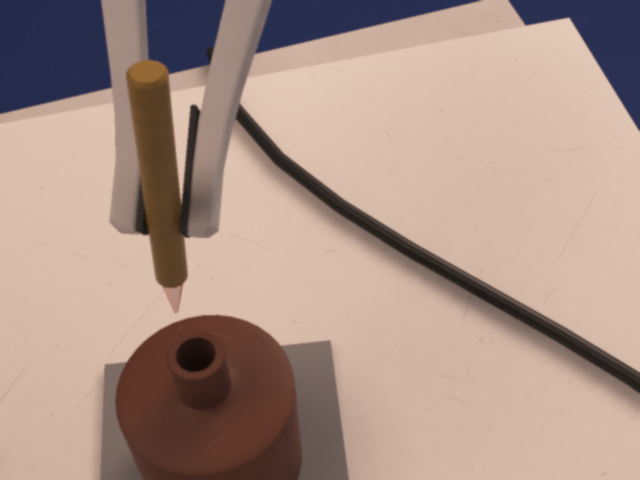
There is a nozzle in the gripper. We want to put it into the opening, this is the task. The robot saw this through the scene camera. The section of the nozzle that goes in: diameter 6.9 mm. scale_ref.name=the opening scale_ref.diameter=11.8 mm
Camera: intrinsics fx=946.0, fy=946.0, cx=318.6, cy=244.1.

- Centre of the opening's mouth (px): (195, 354)
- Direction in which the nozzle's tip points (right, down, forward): [-0.05, 0.60, 0.80]
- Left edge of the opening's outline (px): (176, 360)
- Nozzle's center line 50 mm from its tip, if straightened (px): (145, 199)
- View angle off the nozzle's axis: 33.2 degrees
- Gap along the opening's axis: 13.1 mm
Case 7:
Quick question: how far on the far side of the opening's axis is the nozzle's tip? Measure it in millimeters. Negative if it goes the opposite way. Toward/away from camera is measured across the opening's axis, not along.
7.8
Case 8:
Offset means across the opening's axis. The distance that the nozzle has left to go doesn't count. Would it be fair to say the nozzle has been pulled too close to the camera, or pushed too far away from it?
pushed
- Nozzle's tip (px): (176, 311)
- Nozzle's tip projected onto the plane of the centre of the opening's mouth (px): (182, 335)
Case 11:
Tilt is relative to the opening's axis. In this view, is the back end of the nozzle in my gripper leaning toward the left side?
No
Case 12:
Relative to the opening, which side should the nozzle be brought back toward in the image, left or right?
Right
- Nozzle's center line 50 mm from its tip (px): (162, 200)
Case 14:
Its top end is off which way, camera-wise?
Toward the camera.
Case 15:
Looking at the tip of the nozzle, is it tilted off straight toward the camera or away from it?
Away
